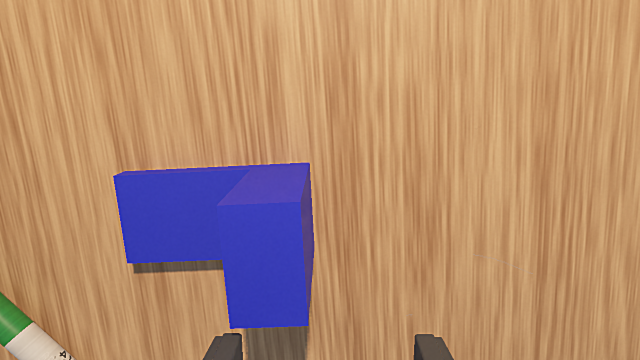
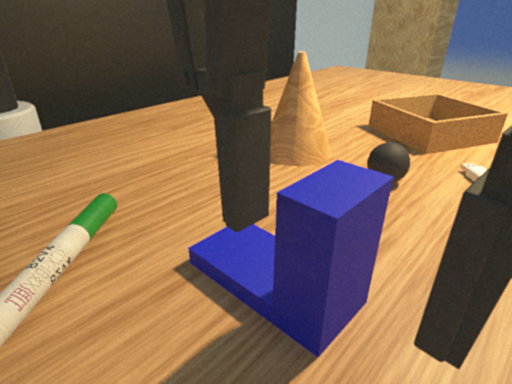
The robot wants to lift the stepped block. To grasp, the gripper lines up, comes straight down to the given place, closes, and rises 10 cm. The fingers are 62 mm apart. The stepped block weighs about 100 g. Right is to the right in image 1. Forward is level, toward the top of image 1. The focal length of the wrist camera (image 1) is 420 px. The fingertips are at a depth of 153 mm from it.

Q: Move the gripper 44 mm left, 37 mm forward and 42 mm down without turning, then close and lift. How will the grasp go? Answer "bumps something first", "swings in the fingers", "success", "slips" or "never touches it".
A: bumps something first

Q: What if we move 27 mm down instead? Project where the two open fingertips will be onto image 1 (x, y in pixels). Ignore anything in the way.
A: (255, 314) and (401, 315)

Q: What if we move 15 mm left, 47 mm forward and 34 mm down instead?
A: (219, 202) and (367, 202)

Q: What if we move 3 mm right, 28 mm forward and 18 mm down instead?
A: (257, 261) and (416, 261)
